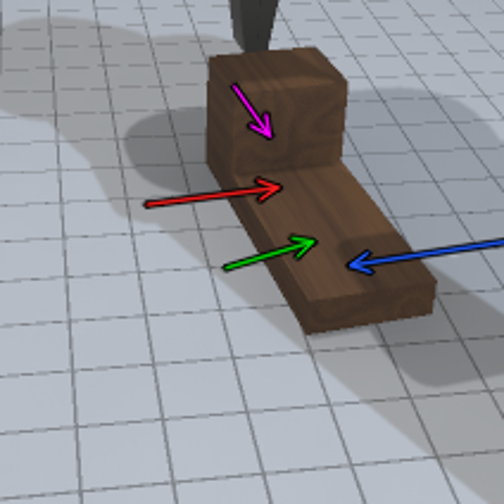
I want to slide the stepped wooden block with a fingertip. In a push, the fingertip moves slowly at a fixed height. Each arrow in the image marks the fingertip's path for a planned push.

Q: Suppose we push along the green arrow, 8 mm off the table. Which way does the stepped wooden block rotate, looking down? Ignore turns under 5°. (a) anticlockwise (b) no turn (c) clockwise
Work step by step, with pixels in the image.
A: The push goes from (225, 267) to (312, 241).
In the image, it goes mostly right.
The center of mass is at (293, 168). Projected to the push's height, it's at (292, 187).
The push's line passes below the center of mass.
Pushing right, below the center of mass, turns it counterclockwise.
Answer: a
